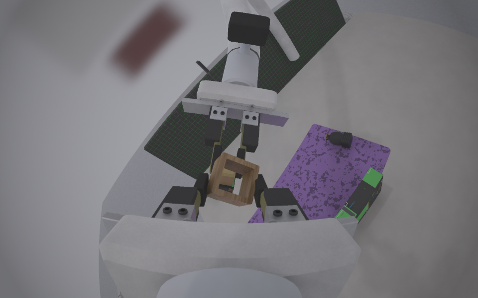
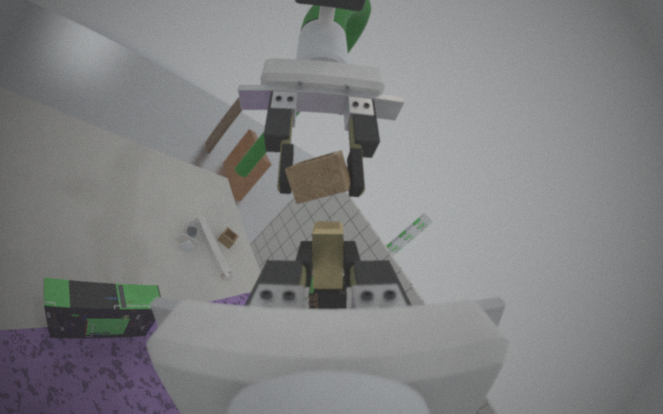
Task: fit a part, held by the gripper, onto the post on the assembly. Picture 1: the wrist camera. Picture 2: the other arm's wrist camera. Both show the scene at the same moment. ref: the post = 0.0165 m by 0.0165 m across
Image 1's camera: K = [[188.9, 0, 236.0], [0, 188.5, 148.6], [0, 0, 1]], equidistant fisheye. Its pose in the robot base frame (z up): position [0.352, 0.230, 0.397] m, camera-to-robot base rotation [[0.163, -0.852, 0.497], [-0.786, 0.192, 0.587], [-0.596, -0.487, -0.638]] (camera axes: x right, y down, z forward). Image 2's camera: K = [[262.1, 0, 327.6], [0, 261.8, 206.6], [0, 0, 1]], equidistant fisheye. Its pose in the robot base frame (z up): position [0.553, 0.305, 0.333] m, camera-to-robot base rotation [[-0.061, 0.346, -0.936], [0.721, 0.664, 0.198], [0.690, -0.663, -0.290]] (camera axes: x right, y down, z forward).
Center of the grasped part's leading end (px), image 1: (227, 183)
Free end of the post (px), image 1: (227, 166)
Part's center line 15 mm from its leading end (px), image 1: (234, 179)
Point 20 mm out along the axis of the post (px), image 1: (228, 158)
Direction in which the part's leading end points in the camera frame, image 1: [-0.38, 0.34, 0.86]
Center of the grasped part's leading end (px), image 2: (325, 191)
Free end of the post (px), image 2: (328, 224)
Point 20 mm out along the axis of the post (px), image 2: (328, 189)
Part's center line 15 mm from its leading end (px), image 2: (318, 167)
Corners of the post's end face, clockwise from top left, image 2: (317, 221), (339, 221), (339, 229), (315, 228)
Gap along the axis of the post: 15 mm
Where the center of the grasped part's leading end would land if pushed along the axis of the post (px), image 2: (325, 214)
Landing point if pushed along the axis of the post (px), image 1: (226, 187)
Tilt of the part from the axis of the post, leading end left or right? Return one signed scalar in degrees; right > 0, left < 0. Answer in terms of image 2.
16
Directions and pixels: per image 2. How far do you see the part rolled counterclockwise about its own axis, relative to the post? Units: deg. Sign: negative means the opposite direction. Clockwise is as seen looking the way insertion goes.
-6
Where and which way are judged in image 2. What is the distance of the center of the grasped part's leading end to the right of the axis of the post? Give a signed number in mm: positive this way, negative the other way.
-2
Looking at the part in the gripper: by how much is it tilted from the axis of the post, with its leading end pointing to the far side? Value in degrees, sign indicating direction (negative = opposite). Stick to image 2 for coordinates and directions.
-1
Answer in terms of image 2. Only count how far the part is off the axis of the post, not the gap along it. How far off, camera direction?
19 mm too far from the camera.
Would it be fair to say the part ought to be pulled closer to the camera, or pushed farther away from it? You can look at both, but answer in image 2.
pulled
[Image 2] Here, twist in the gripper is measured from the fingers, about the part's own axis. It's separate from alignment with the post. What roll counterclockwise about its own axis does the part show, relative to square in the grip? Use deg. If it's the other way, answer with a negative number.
-14
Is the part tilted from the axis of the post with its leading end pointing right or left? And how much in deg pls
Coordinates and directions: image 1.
16° left
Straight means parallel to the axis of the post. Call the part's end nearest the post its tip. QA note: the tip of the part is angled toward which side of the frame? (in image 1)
Left
